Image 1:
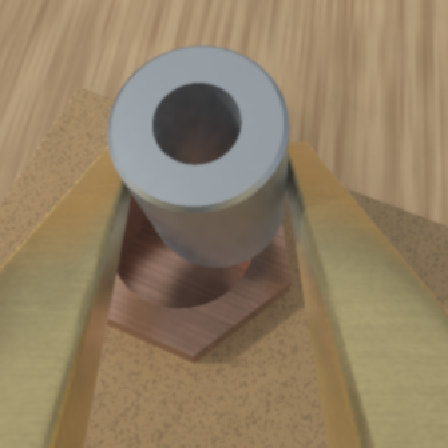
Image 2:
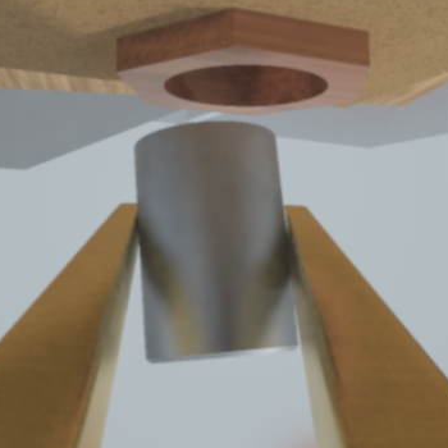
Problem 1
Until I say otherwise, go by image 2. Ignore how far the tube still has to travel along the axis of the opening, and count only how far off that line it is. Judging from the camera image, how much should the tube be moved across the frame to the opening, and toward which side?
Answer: 8.7 mm toward the right
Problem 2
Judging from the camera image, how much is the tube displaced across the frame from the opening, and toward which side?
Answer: 8.7 mm toward the left
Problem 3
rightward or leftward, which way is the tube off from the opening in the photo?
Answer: leftward
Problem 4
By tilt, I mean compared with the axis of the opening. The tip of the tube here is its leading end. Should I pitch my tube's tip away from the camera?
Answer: No.
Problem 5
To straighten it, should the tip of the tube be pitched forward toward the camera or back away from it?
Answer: The tip should be pitched forward toward the camera.
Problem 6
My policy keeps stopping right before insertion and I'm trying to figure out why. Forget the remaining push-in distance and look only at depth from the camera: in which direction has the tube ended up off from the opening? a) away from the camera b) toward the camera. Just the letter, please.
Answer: a
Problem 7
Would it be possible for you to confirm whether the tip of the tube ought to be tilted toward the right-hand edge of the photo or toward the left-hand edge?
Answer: It ought to be tilted toward the right-hand edge.
